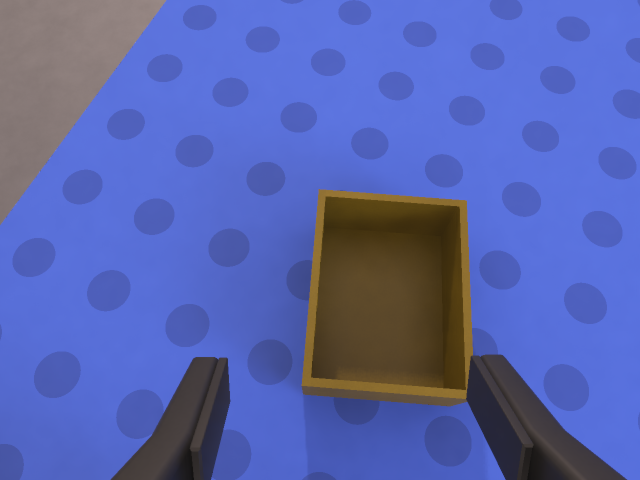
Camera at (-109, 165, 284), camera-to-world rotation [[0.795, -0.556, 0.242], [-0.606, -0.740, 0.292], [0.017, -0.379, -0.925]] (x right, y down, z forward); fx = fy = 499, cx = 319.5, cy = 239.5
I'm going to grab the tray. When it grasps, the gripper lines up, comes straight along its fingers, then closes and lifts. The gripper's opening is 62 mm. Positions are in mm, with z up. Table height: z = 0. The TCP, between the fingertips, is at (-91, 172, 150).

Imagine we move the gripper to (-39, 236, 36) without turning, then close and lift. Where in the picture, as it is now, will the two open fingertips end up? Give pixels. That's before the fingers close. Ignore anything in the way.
(278, 244) and (393, 244)

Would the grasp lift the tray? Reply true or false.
true
